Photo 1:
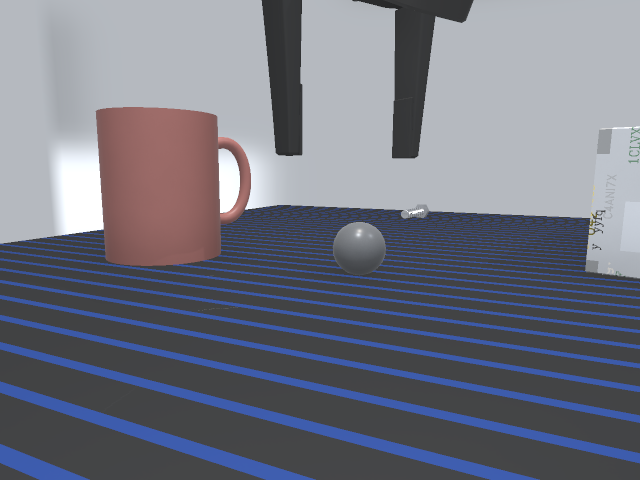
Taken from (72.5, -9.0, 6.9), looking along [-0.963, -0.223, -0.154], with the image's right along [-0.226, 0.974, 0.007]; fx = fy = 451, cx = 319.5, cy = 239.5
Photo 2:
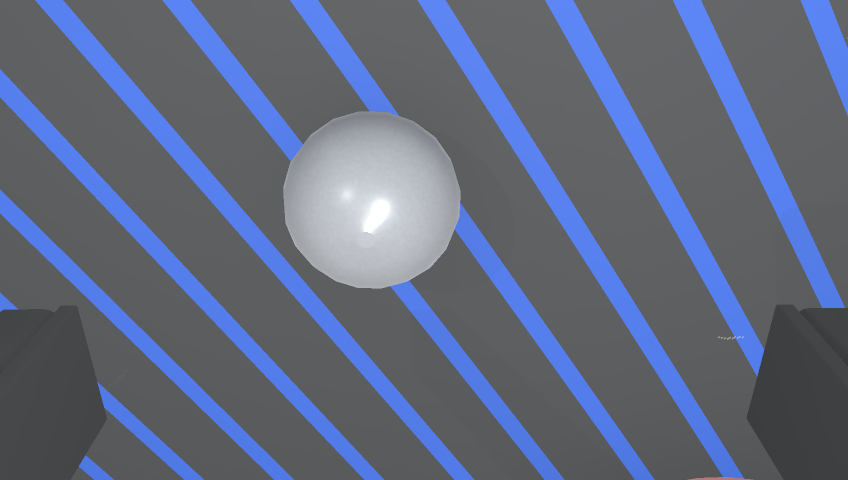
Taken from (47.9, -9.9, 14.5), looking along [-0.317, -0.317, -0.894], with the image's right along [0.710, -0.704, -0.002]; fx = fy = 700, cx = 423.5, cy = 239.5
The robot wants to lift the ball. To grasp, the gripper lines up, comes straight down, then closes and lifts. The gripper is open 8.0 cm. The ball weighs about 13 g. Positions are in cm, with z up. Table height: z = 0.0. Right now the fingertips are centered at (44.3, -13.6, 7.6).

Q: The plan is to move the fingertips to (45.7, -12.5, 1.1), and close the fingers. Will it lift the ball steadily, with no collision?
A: No

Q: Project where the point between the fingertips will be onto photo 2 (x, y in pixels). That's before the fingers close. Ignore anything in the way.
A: (438, 82)

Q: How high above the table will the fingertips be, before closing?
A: 1.1 cm

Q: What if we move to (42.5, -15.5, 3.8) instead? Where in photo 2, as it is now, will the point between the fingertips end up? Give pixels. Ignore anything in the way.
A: (427, 353)

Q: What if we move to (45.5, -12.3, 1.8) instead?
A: (422, 94)

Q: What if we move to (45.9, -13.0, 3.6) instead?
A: (468, 138)

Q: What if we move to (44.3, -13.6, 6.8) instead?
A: (426, 324)
